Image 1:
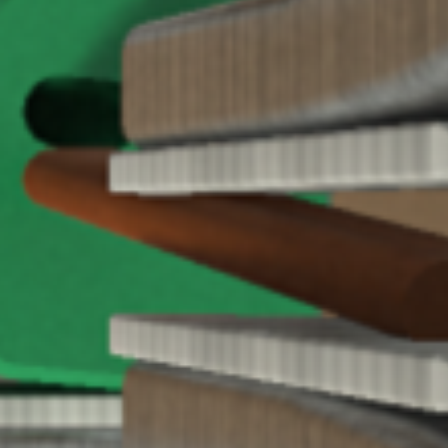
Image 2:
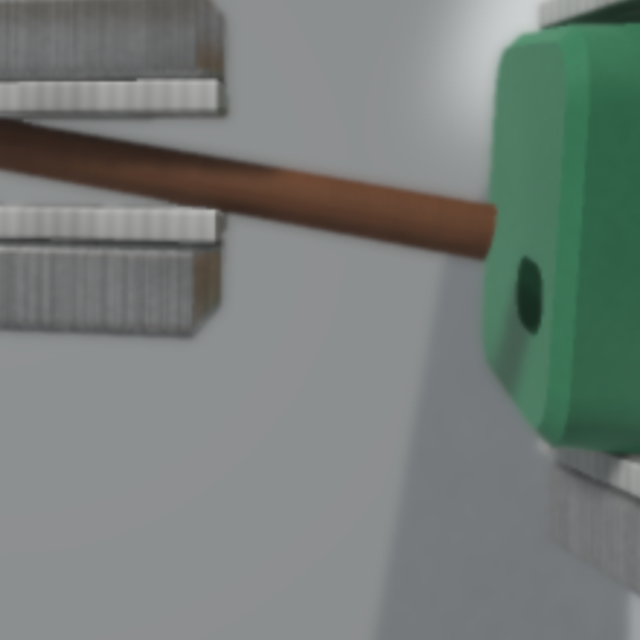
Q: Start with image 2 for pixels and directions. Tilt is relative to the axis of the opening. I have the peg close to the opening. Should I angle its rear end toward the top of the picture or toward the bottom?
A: Bottom

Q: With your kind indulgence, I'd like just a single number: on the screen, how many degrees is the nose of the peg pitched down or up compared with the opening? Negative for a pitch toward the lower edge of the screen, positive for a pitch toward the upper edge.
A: -9°

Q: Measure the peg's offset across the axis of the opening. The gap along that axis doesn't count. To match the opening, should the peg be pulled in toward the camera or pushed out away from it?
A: Pushed out

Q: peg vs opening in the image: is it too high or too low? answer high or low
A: high

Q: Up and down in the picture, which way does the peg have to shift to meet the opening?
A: Down

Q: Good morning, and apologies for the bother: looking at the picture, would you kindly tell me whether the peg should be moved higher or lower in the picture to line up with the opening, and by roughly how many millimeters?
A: Lower, by 4.7 mm
